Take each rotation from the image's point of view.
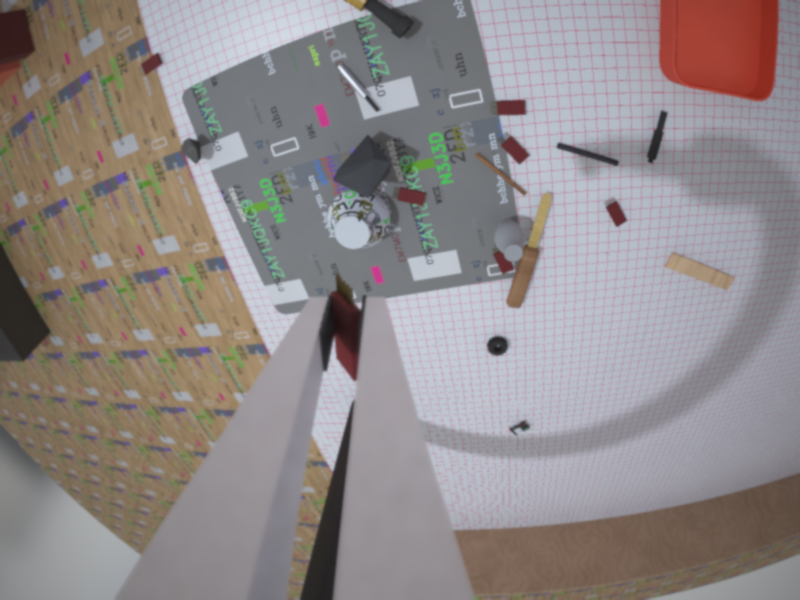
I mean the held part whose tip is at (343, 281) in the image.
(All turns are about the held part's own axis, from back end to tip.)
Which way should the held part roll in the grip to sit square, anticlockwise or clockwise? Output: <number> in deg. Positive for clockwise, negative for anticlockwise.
+29
